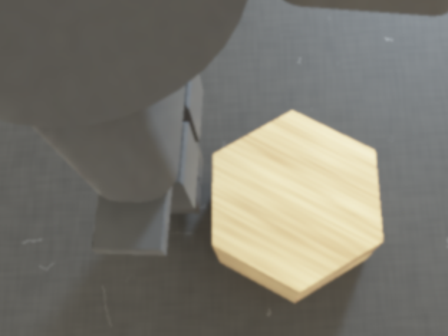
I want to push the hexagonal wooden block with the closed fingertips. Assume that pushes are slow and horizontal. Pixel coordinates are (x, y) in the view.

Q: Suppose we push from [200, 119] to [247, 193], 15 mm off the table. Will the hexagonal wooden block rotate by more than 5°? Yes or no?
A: Yes

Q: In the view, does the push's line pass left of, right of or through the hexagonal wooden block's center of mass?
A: Left of it
